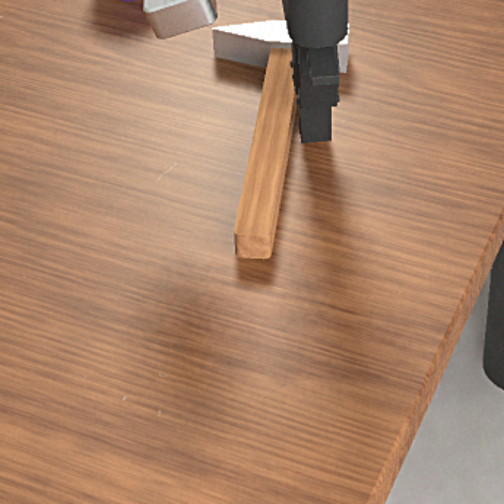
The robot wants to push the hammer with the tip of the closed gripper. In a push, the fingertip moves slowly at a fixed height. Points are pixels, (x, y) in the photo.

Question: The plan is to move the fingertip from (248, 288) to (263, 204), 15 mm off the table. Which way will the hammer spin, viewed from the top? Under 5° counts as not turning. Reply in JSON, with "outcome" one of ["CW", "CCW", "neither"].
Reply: {"outcome": "neither"}
